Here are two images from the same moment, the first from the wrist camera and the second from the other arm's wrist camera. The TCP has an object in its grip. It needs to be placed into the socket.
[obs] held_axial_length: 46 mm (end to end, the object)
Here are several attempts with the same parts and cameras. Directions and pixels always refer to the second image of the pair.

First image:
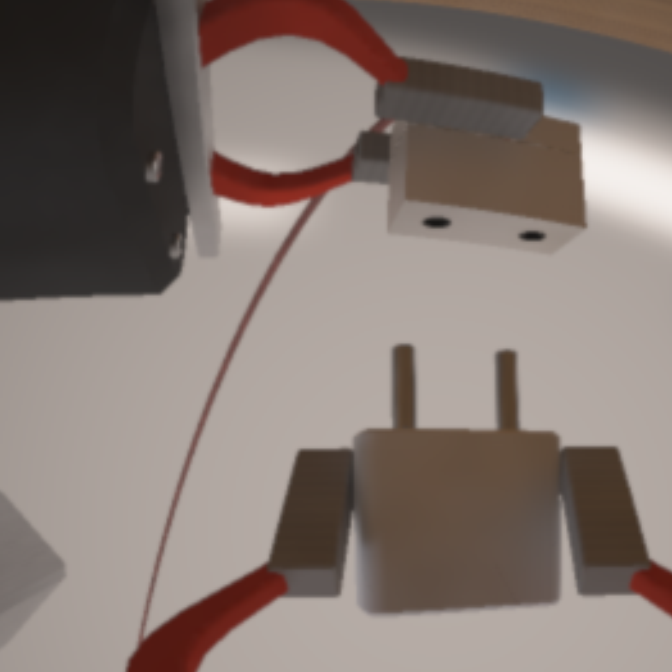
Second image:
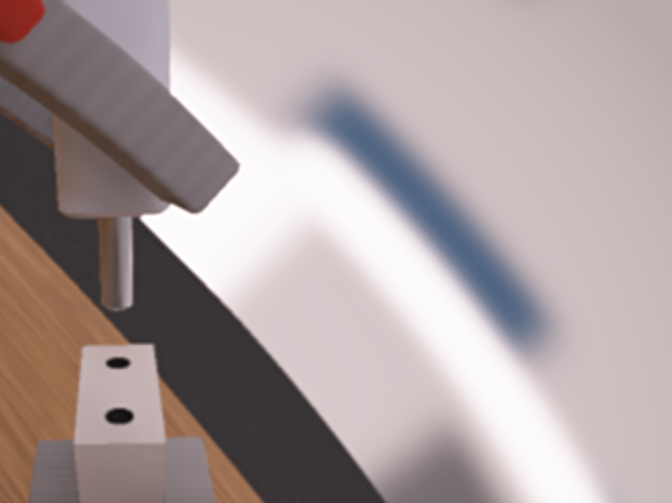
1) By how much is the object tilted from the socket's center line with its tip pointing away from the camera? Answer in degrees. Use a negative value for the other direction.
-1.5

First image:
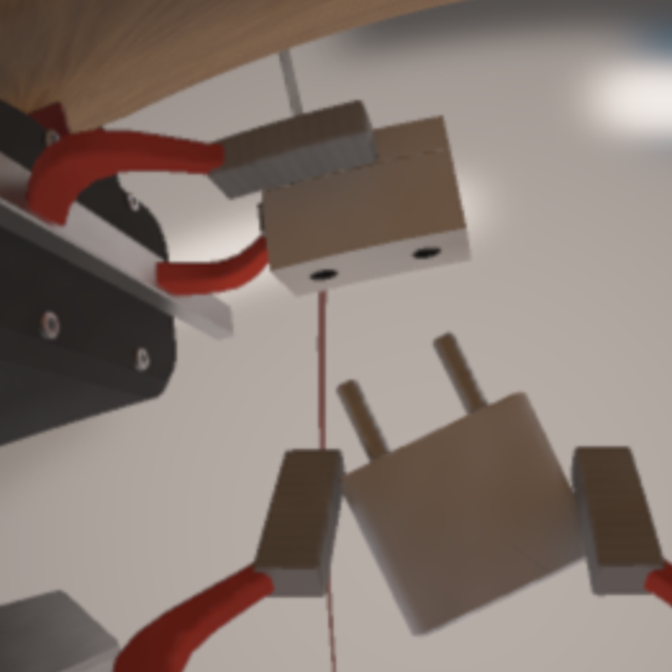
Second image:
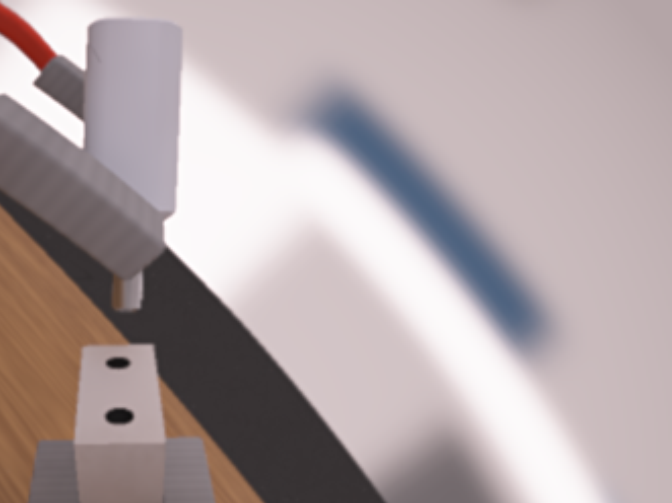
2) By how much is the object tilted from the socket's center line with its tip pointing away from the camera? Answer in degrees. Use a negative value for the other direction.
-16.0

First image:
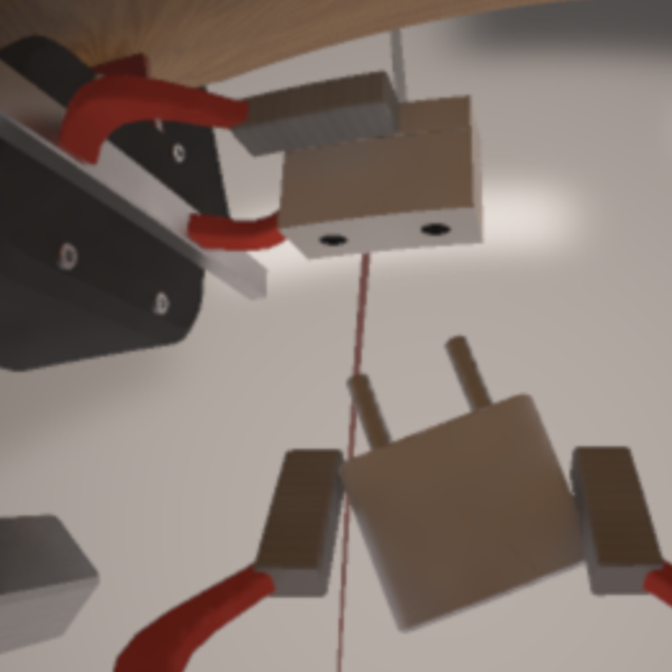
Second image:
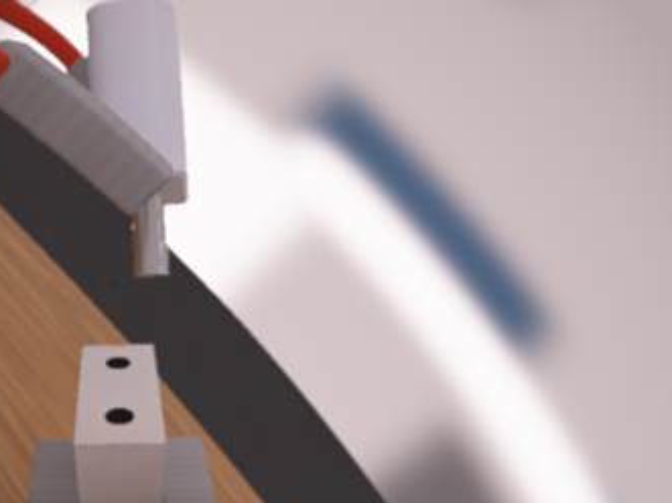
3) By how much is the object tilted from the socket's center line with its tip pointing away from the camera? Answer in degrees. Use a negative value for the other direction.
-20.9

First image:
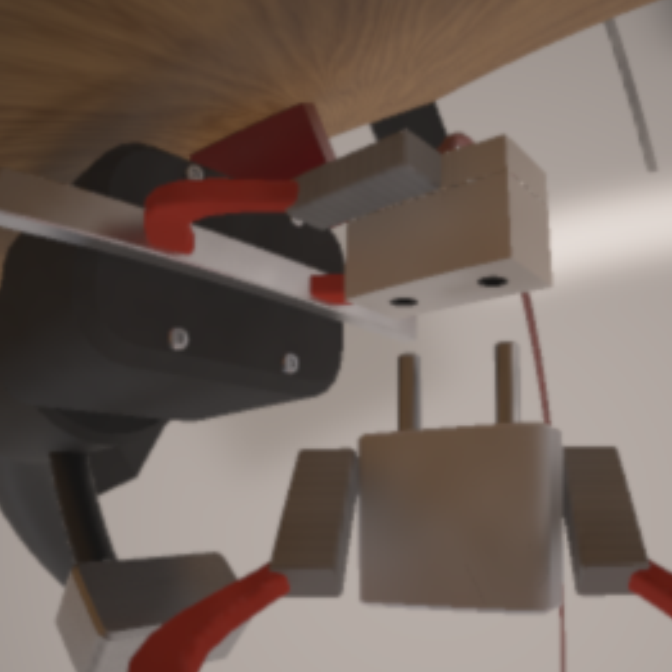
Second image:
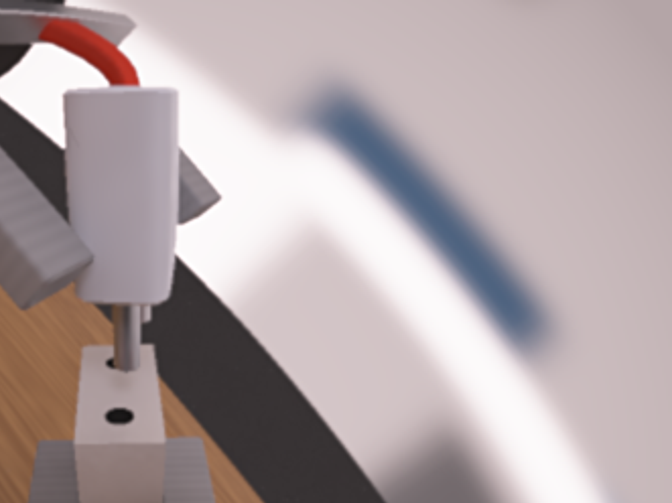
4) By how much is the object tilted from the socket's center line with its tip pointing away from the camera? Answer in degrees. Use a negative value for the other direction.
0.0

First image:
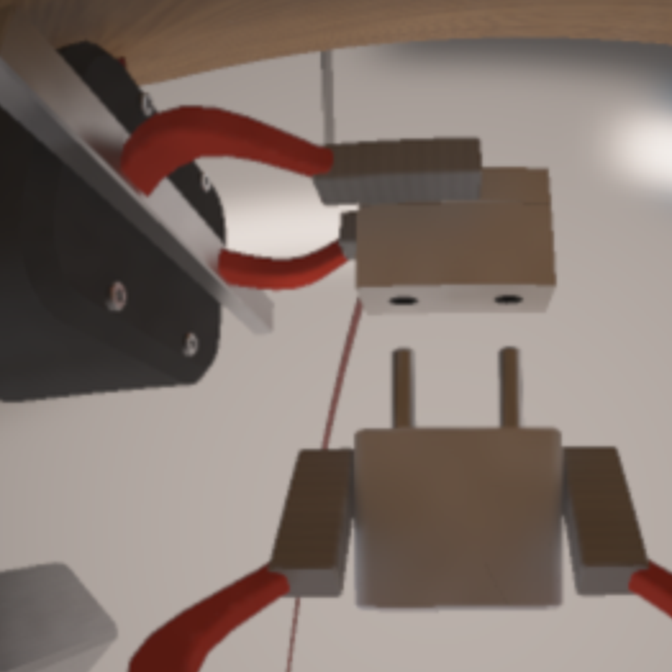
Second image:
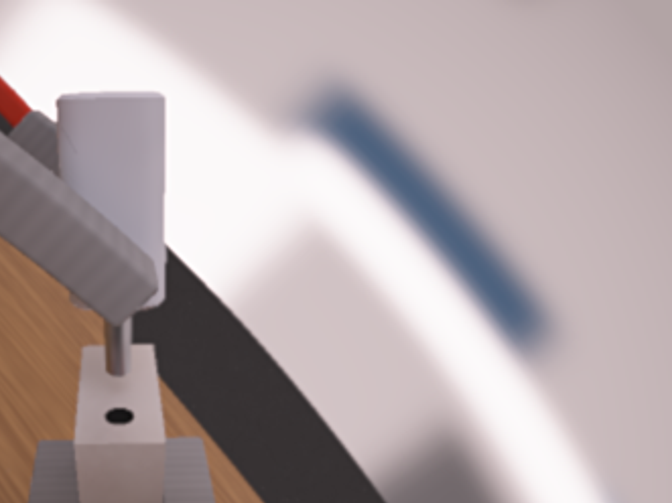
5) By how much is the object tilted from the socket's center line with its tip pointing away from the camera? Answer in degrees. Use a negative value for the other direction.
0.0

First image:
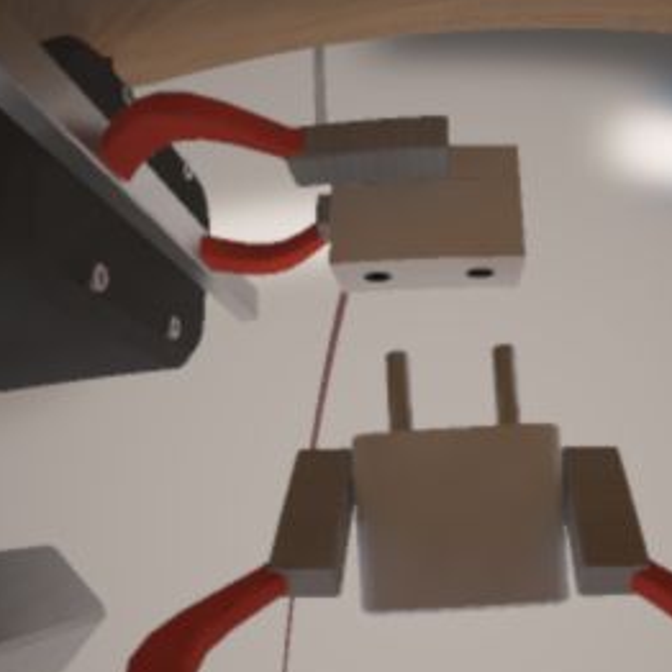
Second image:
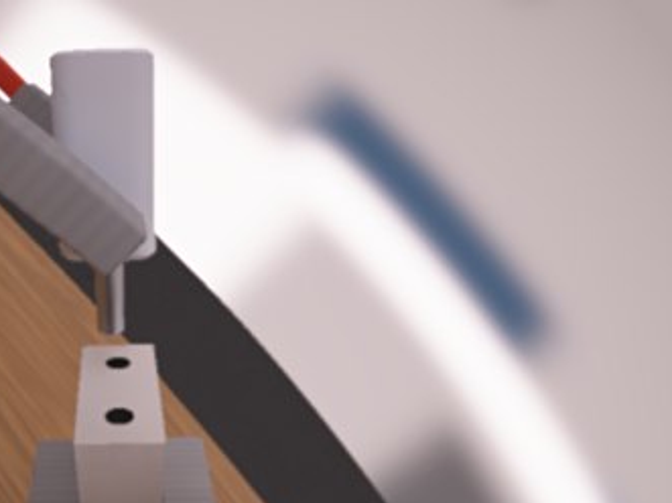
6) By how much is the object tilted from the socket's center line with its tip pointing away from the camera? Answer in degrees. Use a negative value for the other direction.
-1.9
